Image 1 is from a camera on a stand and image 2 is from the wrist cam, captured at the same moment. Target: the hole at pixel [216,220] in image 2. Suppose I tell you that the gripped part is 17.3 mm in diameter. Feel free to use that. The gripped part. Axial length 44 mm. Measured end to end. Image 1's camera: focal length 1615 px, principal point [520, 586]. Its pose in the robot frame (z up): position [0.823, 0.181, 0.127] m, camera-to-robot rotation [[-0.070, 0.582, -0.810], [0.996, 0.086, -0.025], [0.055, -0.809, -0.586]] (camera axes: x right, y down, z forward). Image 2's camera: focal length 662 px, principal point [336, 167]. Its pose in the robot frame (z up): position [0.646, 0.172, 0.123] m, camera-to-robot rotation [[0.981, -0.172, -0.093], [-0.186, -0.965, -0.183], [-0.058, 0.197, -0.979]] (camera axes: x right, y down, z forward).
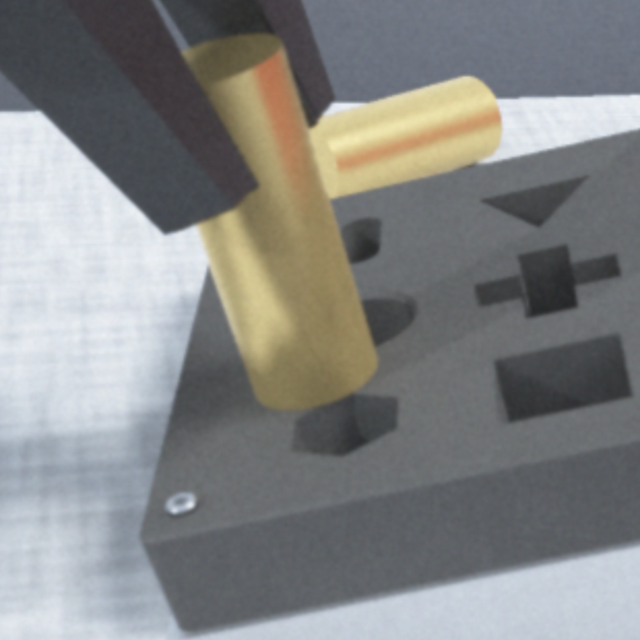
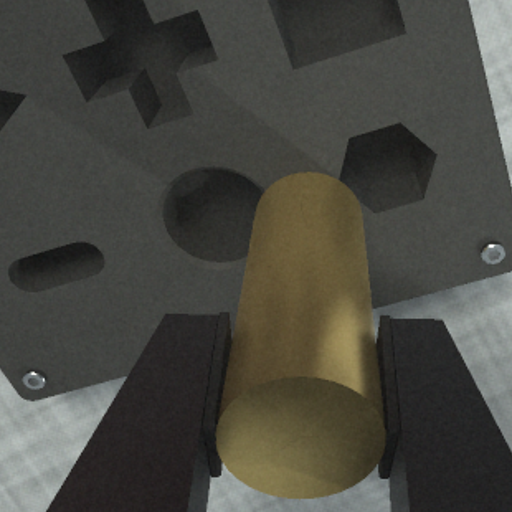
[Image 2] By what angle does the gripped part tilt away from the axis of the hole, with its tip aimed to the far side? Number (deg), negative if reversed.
0
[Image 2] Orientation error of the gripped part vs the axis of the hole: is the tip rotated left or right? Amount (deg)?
0°
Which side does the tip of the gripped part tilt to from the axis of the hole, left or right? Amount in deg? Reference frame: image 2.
0°
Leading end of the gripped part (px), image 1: [316, 376]
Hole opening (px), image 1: [353, 323]
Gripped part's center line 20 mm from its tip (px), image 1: [272, 242]
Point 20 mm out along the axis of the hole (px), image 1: [313, 193]
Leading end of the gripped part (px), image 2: [308, 220]
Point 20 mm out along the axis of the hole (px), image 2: [195, 296]
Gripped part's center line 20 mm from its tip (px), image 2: [306, 296]
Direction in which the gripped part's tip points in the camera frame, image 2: [-0.02, -0.44, 0.90]
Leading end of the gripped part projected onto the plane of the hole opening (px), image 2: [308, 219]
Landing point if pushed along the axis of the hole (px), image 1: [316, 377]
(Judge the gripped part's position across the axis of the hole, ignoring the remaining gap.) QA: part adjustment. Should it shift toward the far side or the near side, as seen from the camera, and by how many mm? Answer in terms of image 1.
Far side, 13 mm
